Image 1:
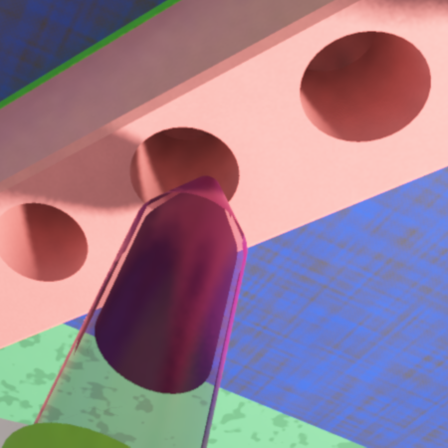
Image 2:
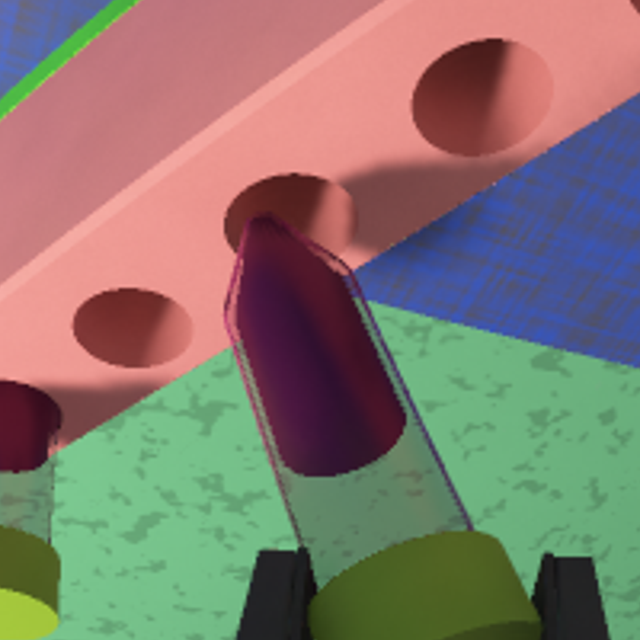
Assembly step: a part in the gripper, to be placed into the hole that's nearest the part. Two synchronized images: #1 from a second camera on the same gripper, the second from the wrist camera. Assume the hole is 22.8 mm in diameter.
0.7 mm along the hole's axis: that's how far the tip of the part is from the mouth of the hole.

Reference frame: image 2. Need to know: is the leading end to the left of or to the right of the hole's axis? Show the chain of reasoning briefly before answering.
Leading end at (260, 222), hole at (291, 225)
Gap along the axis ≈ 0.7 mm
Pushed straight in, it lands at (260, 220)
Its miss has a component of 30.3 px left
Scale that way ≈ 5.98 px/mm
Offset = 30.3 / 5.98 = 5.1 mm
Answer: left
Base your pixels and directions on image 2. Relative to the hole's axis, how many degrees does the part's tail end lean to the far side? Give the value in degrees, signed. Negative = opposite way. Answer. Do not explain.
-1
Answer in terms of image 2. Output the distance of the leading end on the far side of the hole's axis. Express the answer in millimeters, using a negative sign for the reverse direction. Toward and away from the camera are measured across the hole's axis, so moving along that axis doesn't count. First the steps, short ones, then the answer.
Image 2: leading end at (260, 222), hole at (291, 225)
Image 1: leading end at (207, 186), hole at (183, 174)
Let g be the gap along the axis, d the offset away from image 2's camera, and s the offset to the right in image 2
s ≈ -5.1 mm
In image 2 it looks -0.9 mm out along the axis: 0.69 g + 0.72 d + 0.02 s = -0.9
In image 1 it looks 2.2 mm out along the axis: 0.53 g - 0.85 d - 0.07 s = 2.2
Solving: g = 0.7 mm, d = -1.8 mm
Answer: -1.8
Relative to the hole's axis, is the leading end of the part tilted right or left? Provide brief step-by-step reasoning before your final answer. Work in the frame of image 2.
Leading end at (260, 222)
50 mm back along its center line: (355, 465)
If it were straight, that would be at (282, 484)
The difference has a component of 74.9 px right
At about 7.62 px/mm, that's 74.9 / 7.62 = 9.8 mm
Its tail end leans asin(9.8 / 50) = 11° that way, so its leading end points left
Answer: left
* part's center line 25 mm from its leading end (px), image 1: (181, 262)
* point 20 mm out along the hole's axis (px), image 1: (182, 233)
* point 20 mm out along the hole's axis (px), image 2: (300, 315)
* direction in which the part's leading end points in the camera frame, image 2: [-0.37, -0.61, 0.70]
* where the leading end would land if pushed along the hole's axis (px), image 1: (207, 184)
